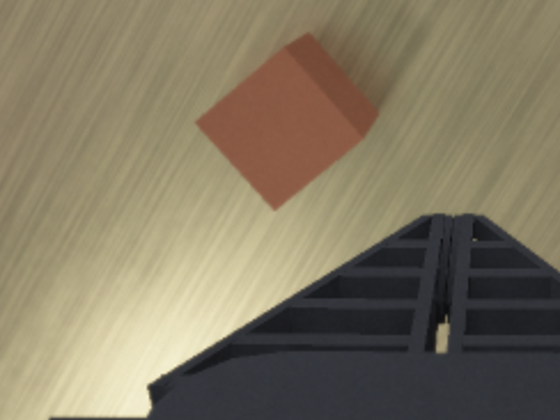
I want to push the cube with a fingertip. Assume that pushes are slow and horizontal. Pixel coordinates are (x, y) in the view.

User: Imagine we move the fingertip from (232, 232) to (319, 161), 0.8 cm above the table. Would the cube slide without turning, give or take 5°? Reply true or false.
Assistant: false
